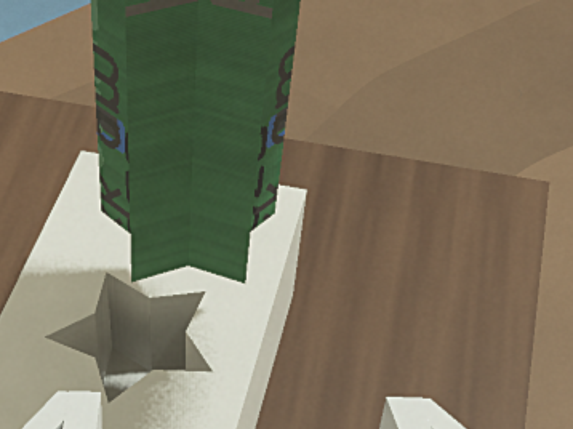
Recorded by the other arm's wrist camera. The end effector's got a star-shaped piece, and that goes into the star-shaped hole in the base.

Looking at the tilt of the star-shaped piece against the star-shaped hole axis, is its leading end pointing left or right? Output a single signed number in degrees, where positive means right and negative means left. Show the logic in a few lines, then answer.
Leading end at (188, 231)
30 mm back along its center line: (194, 52)
If it were straight, that would be at (190, 58)
The difference has a component of 4.6 px right
At about 7.62 px/mm, that's 4.6 / 7.62 = 0.6 mm
Its tail end leans asin(0.6 / 30) = 1° that way, so its leading end points left
Answer: -1

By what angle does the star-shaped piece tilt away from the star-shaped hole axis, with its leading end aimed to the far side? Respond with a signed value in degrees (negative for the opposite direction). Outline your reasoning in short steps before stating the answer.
If it were straight, the star-shaped piece would be seen about 47° from end-on
It's seen about 50° from end-on
Its tail end leans 50 - 47 = 3° to the far side, so its leading end points to the near side
Answer: -3

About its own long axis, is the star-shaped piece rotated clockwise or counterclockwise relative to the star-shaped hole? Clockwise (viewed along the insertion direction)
clockwise

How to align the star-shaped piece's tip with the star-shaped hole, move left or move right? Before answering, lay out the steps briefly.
Leading end at (188, 231), star-shaped hole at (135, 333)
Gap along the axis ≈ 21.0 mm
Pushed straight in, it lands at (187, 323)
Its miss has a component of 51.6 px right
Scale that way ≈ 5.84 px/mm
Offset = 51.6 / 5.84 = 8.8 mm
Answer: left

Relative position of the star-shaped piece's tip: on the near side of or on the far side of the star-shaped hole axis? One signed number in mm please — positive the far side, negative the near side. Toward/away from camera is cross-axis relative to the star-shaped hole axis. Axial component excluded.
2.1

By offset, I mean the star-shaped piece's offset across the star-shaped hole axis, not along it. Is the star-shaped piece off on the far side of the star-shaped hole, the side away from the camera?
Yes
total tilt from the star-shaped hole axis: 3°
